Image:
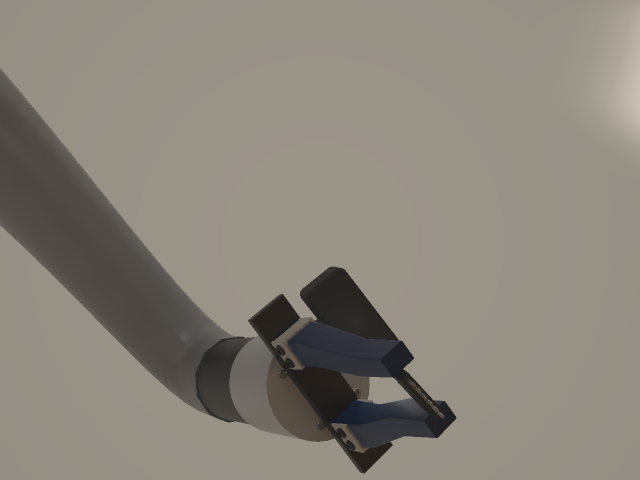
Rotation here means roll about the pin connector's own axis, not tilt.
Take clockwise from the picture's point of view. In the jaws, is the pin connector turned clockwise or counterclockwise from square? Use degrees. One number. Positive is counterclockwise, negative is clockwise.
7
